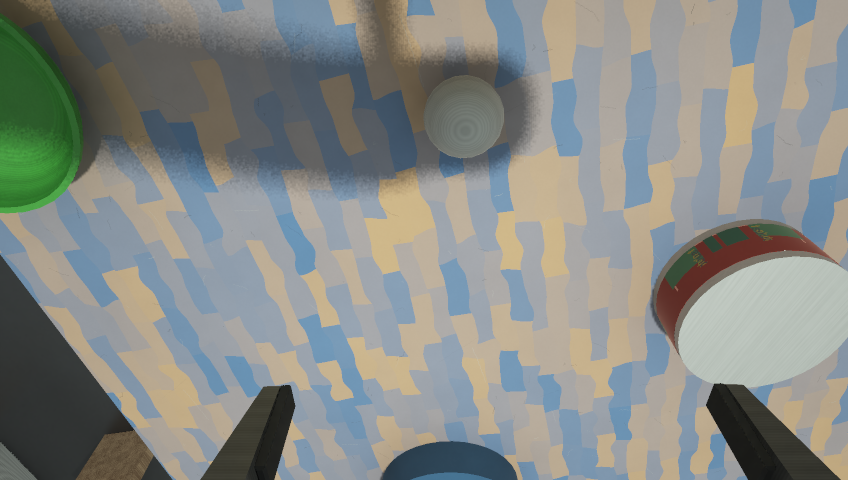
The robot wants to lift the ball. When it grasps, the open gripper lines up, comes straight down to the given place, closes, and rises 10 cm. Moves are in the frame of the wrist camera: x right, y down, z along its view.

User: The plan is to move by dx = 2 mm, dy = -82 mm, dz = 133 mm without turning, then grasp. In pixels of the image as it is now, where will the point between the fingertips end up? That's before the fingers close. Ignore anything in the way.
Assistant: (458, 108)

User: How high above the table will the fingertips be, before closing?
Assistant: 17 mm

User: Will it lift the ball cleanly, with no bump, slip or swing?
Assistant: Yes.

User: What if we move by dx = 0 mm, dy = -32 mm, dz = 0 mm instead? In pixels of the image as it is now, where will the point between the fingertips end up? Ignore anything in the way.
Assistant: (499, 201)

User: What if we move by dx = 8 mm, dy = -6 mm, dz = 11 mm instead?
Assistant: (533, 344)

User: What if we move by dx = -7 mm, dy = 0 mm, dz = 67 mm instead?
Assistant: (444, 326)
